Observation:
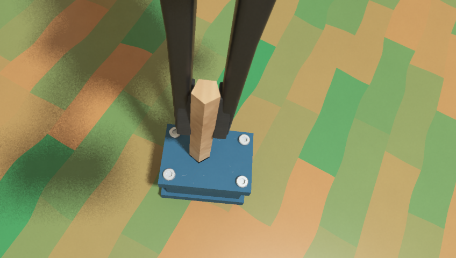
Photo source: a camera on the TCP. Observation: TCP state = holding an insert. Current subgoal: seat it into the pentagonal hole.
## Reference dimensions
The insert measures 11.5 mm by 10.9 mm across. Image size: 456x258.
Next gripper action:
It's lined up and straight, so guide it straight in.
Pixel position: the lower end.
(199, 152)
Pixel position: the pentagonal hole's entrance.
(199, 153)
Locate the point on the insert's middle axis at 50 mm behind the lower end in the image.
(204, 112)
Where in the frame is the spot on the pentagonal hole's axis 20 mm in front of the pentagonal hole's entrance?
(201, 139)
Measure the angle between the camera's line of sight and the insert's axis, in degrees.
20°
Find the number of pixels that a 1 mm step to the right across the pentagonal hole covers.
1.7
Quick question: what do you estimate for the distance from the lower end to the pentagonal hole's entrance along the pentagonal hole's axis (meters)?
0.0016 m
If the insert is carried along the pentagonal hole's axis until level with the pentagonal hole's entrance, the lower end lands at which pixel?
(199, 153)
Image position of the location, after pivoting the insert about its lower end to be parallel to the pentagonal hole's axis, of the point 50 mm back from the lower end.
(204, 112)
